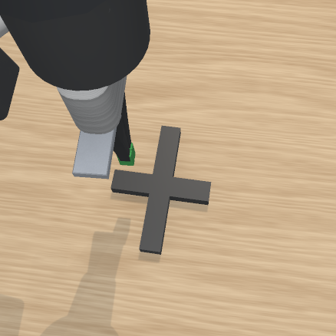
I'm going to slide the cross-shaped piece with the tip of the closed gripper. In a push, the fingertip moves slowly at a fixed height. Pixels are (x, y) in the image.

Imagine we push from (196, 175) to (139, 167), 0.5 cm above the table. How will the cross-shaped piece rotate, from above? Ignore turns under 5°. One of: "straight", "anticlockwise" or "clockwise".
anticlockwise
